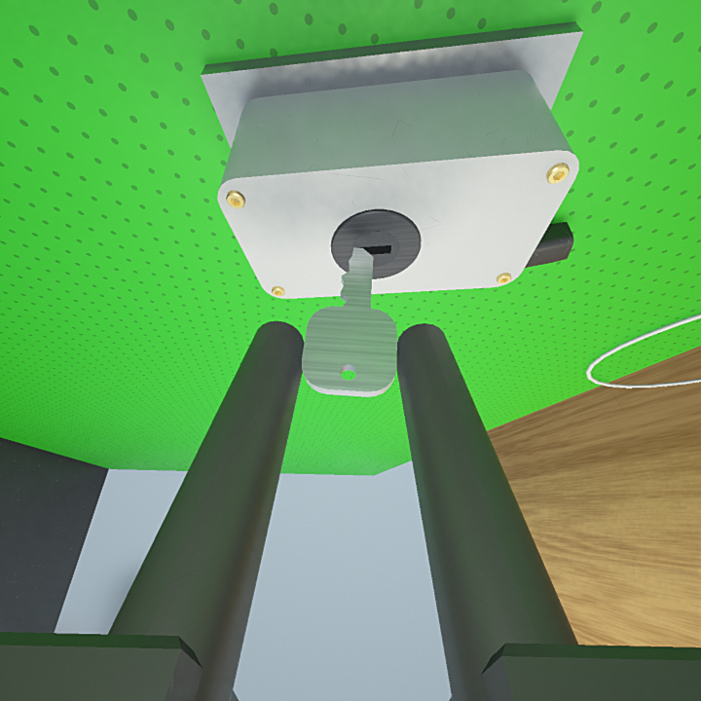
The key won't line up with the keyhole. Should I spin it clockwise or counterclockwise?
Spin it 5° counterclockwise.
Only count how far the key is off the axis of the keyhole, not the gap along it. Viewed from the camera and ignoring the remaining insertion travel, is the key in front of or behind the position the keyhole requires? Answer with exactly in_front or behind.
in_front
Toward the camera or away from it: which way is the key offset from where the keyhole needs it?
Toward
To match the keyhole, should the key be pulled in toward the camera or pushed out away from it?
Pushed out
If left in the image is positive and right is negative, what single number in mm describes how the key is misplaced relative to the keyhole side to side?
+5.3 mm
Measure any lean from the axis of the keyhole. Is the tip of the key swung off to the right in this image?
Yes.
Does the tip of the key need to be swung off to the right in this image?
No.
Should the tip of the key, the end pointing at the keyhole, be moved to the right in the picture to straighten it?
No
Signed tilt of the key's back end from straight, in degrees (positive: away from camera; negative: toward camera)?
+2°
